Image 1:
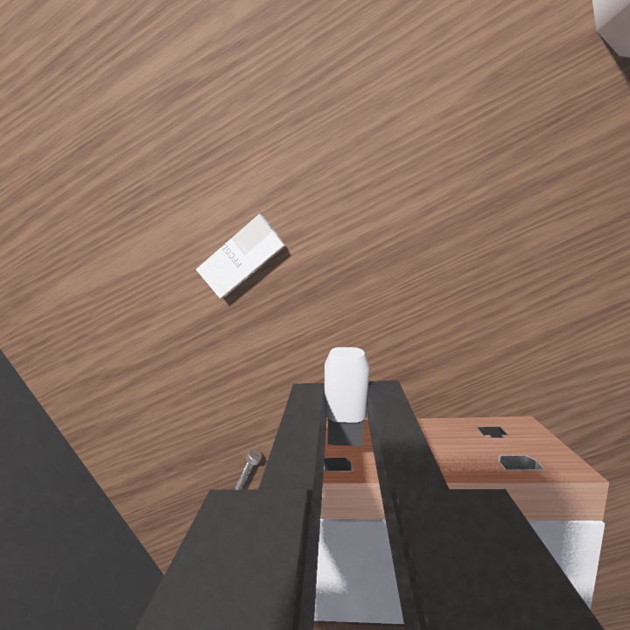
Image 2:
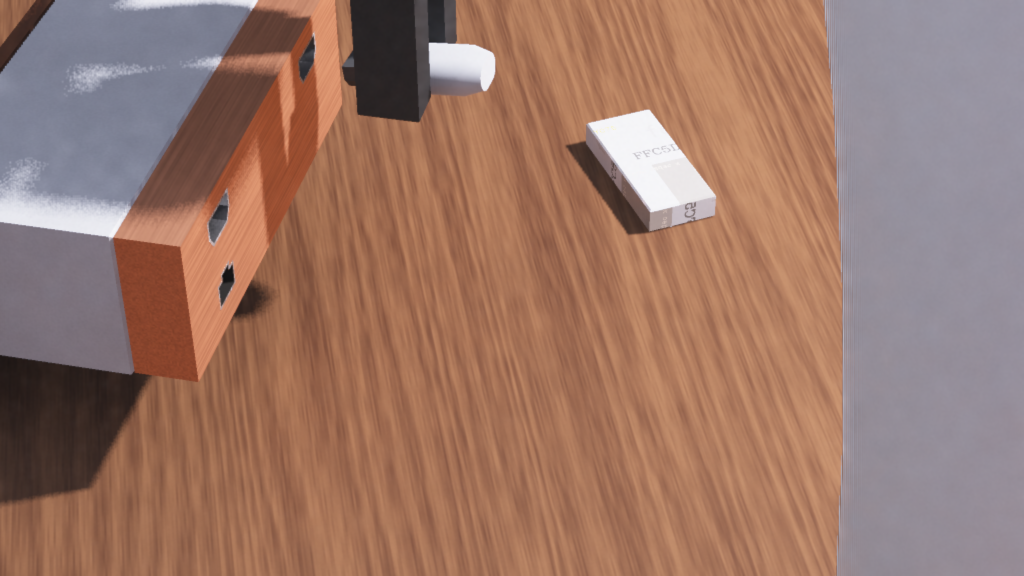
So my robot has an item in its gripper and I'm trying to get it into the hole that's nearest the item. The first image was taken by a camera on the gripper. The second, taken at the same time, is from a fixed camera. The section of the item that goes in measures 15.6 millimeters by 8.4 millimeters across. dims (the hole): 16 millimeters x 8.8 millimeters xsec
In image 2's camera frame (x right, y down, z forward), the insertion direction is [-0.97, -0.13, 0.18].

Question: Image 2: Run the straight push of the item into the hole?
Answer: Not yet. Swing the item's rear end 4 degrees down in the image and 7 degrees farther from the camera, pivoting on its tip. Move the item 7.1 mm farther from the camera. Then push it straight in.
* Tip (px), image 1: [344, 439]
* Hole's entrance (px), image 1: [334, 464]
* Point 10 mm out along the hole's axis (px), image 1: [333, 446]
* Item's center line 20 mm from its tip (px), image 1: [345, 402]
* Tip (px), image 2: [352, 64]
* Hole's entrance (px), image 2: [307, 60]
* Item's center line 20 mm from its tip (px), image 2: [412, 67]
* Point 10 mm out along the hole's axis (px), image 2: [337, 63]
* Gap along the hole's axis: 16.8 mm
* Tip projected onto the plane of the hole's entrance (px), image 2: [300, 58]
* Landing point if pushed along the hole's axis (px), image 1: [346, 470]
